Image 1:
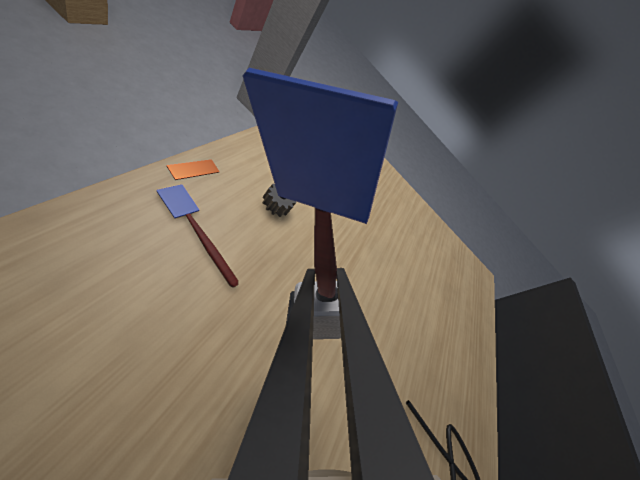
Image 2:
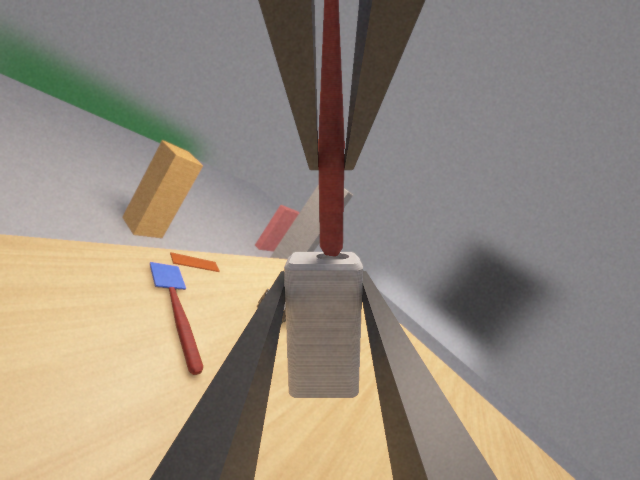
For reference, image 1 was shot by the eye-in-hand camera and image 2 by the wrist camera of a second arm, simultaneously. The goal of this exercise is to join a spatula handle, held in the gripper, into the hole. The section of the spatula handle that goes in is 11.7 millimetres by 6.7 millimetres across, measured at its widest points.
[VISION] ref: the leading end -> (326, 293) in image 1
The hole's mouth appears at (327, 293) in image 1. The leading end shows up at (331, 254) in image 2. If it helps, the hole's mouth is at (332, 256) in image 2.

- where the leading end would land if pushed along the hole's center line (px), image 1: (326, 293)
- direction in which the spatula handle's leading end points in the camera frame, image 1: [0.02, 0.45, 0.89]
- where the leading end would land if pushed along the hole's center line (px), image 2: (331, 256)
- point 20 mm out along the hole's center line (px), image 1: (327, 281)
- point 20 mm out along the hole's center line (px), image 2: (333, 215)
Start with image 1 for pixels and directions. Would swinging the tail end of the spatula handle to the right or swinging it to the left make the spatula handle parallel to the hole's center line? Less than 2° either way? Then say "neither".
neither
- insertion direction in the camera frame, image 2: [0.00, 0.98, 0.22]
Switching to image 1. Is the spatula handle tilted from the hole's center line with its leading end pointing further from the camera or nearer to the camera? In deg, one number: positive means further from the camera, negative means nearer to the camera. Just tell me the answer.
+6
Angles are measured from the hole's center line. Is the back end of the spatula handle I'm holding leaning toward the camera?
Yes.
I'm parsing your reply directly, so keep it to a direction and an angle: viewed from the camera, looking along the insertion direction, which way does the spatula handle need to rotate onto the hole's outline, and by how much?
counterclockwise 23°
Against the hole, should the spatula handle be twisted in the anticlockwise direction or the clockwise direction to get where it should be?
anticlockwise
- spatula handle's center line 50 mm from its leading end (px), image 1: (325, 266)
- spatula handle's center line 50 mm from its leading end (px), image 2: (331, 145)
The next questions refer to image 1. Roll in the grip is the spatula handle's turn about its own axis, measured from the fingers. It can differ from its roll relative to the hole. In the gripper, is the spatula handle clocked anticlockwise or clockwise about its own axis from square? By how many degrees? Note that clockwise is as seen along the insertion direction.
clockwise, 23°
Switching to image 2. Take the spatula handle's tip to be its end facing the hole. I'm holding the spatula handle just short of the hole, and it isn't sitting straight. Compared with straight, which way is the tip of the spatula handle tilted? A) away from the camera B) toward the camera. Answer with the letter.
A
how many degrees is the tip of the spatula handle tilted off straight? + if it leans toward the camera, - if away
-6°
